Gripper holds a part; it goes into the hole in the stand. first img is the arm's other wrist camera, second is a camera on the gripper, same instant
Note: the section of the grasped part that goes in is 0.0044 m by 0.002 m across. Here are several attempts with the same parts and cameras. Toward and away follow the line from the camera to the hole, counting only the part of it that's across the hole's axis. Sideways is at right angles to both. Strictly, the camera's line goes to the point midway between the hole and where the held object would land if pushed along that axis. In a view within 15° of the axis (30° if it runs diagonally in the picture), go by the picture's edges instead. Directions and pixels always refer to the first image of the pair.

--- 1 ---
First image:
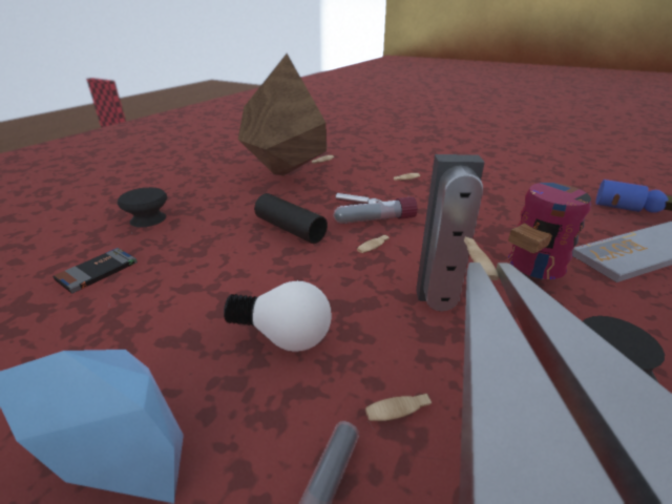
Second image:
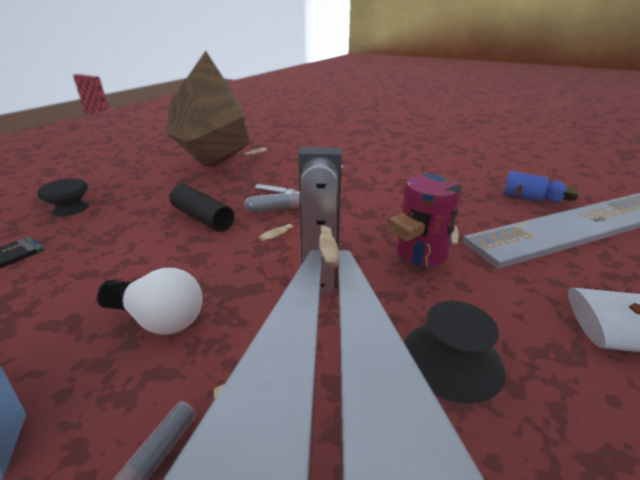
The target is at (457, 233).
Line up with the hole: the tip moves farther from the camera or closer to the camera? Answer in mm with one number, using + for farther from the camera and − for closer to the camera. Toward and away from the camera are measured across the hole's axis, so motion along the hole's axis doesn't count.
0.4

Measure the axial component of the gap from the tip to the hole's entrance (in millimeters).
8.1 mm

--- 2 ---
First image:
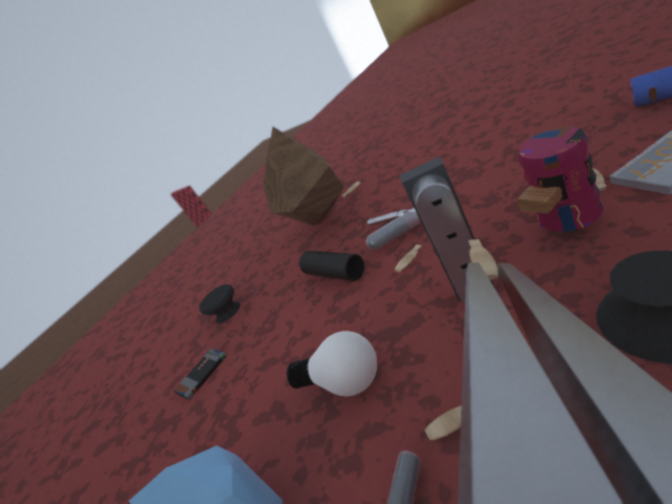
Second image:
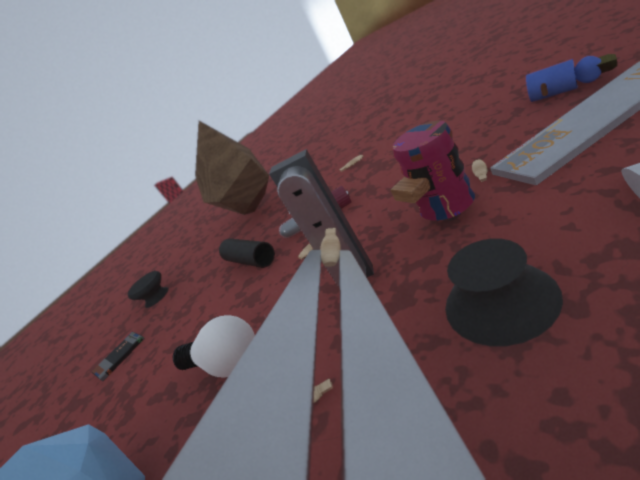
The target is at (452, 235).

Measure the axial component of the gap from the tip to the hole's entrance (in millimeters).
10.6 mm
